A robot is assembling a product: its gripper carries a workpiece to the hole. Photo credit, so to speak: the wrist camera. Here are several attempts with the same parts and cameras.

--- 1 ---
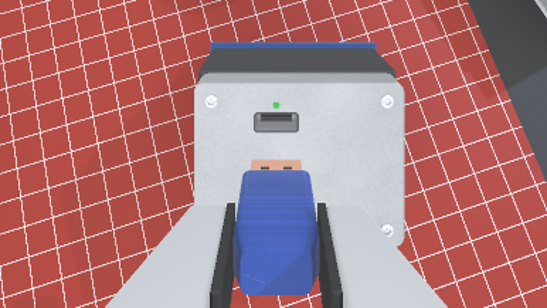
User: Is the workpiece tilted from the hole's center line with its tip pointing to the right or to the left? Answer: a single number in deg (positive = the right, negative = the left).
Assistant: 0
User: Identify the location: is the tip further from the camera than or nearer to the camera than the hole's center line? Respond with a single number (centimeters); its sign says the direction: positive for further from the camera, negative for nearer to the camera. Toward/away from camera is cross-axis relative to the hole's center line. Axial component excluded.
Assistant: 0.00
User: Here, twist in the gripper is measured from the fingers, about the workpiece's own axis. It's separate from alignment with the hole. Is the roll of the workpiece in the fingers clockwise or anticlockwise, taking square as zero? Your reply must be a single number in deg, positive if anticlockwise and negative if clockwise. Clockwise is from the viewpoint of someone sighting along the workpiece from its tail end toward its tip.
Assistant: 0

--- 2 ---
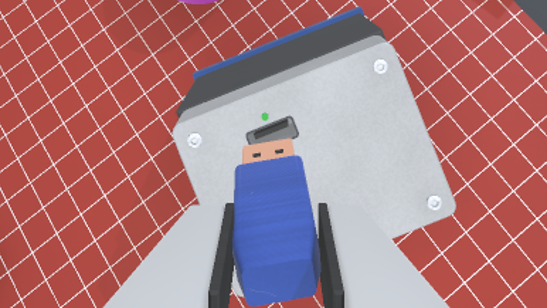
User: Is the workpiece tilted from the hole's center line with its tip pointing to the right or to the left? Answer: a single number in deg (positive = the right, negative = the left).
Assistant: -3
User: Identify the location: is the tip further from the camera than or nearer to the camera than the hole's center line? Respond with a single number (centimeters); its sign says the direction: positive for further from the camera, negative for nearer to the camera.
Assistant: -0.15
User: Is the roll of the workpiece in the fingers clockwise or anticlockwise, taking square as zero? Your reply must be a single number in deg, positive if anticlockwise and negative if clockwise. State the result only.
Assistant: 9

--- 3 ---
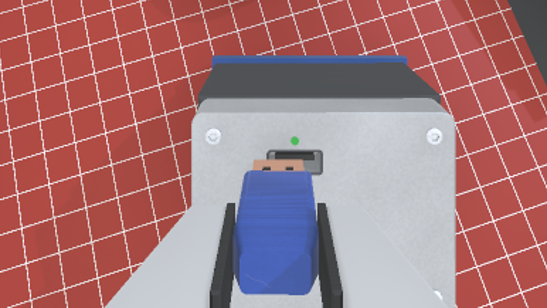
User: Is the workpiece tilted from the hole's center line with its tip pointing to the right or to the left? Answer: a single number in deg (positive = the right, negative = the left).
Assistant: 1
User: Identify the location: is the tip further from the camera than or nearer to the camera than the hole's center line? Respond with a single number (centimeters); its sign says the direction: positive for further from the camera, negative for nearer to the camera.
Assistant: 0.09
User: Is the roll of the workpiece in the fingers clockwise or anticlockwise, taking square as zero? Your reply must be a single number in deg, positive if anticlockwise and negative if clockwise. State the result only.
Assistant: 0
